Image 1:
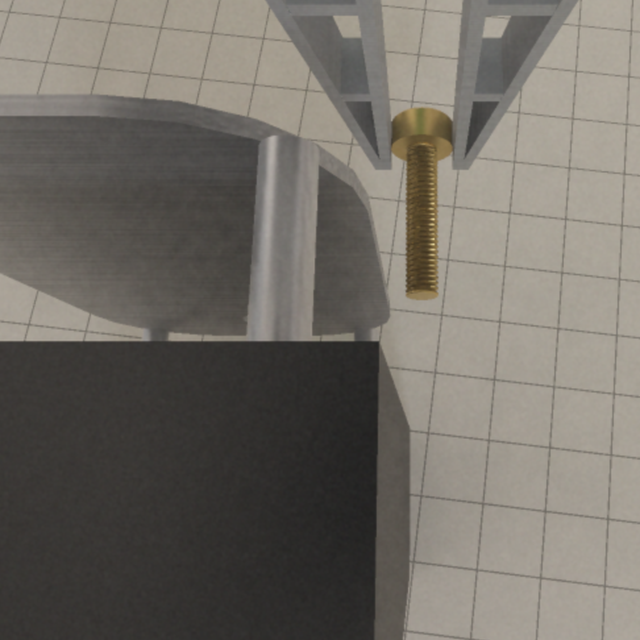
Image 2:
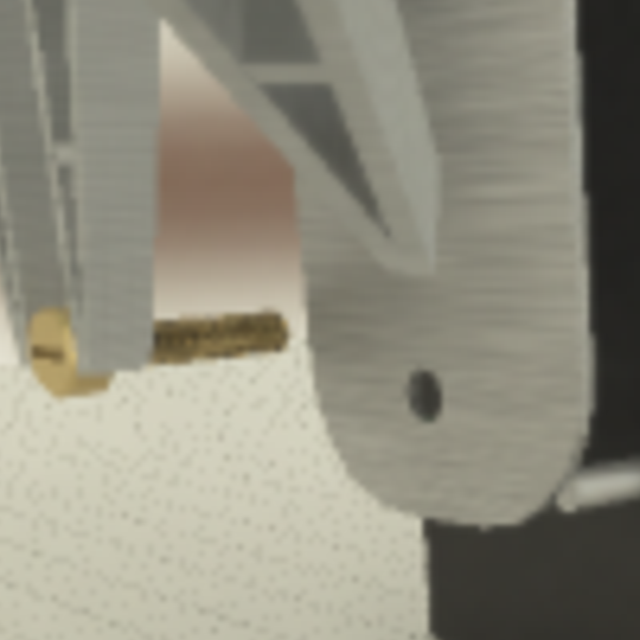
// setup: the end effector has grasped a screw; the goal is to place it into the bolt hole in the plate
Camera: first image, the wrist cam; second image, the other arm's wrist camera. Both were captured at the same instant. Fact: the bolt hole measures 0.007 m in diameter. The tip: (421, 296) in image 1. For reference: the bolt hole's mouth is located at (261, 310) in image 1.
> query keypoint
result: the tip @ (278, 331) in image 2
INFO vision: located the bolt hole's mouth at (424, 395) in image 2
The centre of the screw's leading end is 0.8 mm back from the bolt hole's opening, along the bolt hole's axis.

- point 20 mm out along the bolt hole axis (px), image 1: (267, 209)
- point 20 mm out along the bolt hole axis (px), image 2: (294, 413)
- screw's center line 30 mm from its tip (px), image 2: (77, 350)
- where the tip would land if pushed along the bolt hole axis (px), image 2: (283, 331)
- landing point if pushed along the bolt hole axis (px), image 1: (421, 300)

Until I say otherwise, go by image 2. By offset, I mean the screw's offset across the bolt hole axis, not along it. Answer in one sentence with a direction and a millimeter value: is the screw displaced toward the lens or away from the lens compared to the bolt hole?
It is displaced 28.9 mm away from the lens.

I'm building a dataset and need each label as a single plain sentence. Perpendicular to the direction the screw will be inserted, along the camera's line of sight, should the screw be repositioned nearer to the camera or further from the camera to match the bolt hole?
It should be repositioned nearer to the camera.
